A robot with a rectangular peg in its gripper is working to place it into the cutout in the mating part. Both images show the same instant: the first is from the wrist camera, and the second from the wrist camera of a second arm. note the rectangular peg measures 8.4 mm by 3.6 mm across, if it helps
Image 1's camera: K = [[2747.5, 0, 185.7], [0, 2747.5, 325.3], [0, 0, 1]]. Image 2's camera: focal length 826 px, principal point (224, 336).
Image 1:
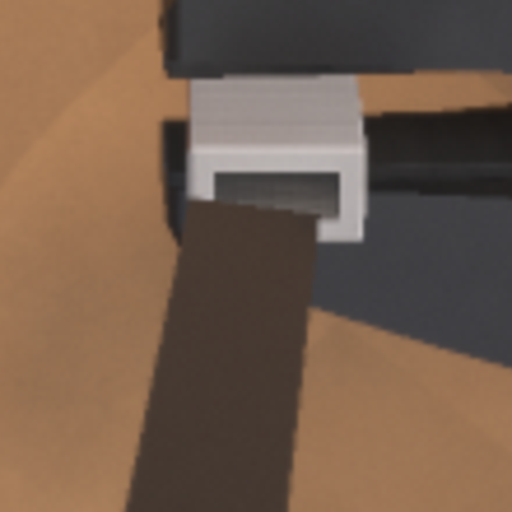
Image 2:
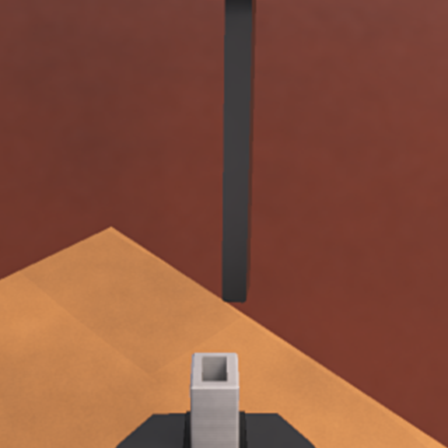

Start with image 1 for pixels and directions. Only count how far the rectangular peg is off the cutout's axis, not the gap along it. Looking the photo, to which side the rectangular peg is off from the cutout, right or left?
Left
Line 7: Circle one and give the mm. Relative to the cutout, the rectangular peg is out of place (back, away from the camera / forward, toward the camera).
Forward, toward the camera, 3 mm
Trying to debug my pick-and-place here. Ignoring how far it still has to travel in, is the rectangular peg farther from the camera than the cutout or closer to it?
Closer
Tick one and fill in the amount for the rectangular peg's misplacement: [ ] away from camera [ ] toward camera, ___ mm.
Toward camera, 3 mm
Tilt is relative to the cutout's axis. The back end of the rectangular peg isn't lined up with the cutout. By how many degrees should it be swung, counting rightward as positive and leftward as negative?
+4.9°
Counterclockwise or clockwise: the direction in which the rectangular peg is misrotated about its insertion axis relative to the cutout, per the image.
clockwise
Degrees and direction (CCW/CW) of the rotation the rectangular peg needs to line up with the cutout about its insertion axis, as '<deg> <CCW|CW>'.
5.8 CCW
